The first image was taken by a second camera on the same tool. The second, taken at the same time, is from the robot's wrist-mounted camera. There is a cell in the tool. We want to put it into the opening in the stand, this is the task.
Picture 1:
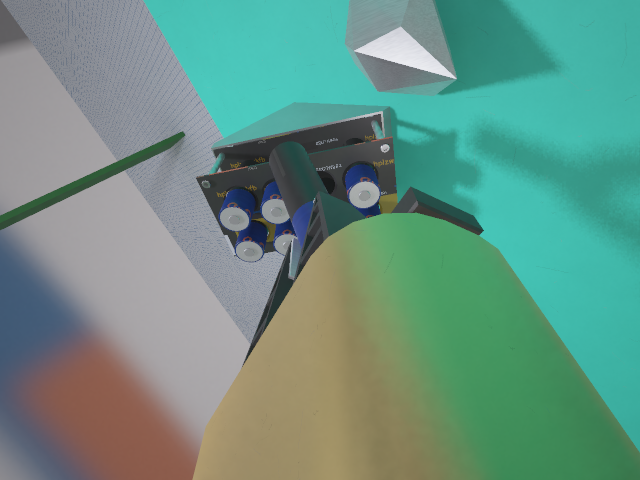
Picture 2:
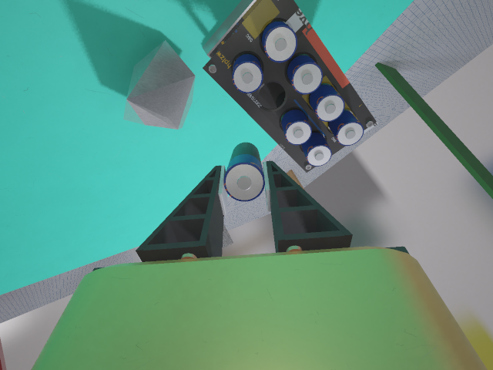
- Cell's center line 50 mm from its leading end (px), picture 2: (244, 172)
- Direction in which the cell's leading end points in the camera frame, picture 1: [-0.31, -0.70, 0.64]
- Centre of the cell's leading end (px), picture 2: (245, 155)

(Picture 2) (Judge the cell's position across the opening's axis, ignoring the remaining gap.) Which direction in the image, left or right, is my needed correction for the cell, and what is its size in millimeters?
Right, 26 mm

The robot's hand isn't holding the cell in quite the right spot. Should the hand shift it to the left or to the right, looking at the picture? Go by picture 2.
It should shift it to the right.
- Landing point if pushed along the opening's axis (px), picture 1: (291, 135)
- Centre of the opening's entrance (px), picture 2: (271, 96)
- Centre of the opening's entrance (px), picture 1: (319, 185)
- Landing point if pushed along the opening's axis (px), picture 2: (245, 134)
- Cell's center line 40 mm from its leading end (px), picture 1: (309, 206)

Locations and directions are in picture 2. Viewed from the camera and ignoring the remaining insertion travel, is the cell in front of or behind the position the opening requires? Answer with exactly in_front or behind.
behind

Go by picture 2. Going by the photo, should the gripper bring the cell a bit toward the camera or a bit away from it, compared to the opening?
A bit toward the camera, 30 mm.
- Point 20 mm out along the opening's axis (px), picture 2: (274, 105)

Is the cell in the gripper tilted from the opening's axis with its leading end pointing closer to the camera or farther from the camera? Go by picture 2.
Farther

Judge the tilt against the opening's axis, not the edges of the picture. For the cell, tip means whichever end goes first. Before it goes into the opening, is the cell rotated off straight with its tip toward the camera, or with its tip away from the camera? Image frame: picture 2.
It's rotated with its tip away from the camera.
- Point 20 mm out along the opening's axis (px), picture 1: (319, 200)

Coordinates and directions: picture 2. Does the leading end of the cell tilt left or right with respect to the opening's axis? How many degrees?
Left, 2°
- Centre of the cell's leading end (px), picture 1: (287, 158)
